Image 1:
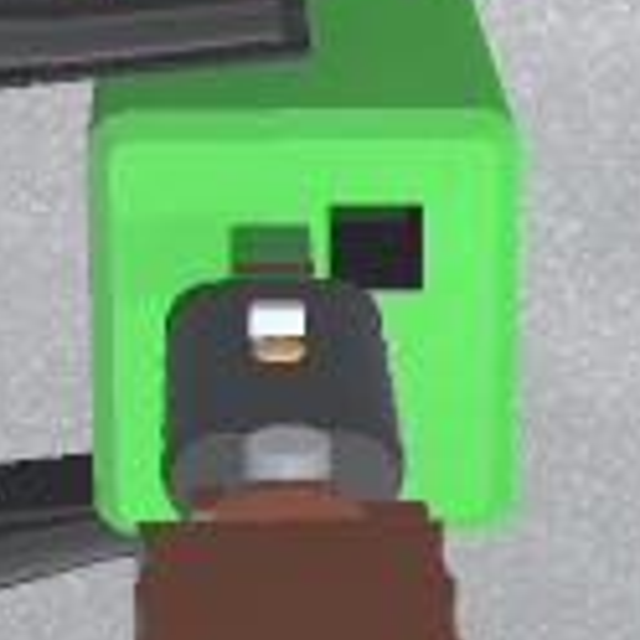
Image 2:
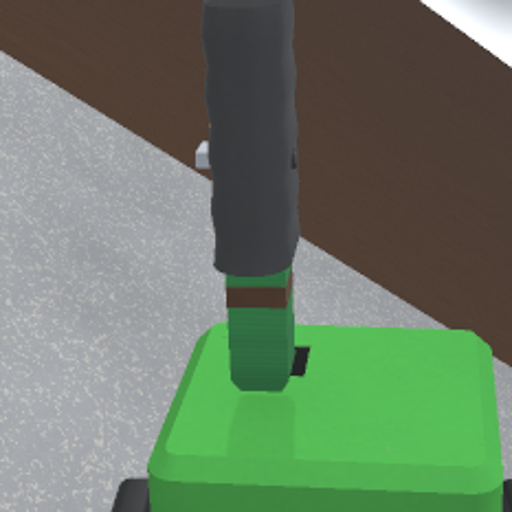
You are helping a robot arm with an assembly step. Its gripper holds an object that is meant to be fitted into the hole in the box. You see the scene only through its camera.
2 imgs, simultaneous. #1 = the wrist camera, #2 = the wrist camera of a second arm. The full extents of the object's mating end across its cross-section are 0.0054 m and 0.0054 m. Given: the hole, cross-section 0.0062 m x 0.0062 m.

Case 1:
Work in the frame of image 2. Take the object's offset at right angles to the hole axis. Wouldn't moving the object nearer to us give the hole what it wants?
No
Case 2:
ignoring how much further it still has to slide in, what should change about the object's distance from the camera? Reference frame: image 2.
make it farther
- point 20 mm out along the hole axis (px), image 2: (271,172)
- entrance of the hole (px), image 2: (276,360)
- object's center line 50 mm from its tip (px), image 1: (292,598)
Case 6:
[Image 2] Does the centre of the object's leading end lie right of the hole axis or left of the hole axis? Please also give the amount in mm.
left, 1 mm
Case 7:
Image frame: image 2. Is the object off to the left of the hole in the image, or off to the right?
It's off to the left.
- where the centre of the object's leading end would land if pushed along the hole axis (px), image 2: (264,396)
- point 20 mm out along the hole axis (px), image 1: (394,363)
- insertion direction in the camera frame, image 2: [0.00, 0.93, 0.37]
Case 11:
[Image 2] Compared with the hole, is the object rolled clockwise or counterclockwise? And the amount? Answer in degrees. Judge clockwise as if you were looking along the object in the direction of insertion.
0 degrees
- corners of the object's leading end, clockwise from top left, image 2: (247,371), (286,372), (281,392), (241,391)
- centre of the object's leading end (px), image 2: (264,381)
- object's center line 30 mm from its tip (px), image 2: (251,71)
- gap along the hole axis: 2 mm
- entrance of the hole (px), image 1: (376,248)
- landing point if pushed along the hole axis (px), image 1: (268,247)
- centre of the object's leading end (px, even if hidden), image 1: (268,255)
